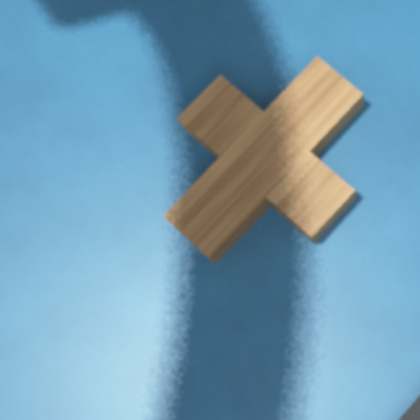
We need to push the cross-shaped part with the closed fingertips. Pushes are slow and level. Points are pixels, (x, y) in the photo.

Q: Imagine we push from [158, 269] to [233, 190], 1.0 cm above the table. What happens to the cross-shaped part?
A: It slides along with almost no turn.
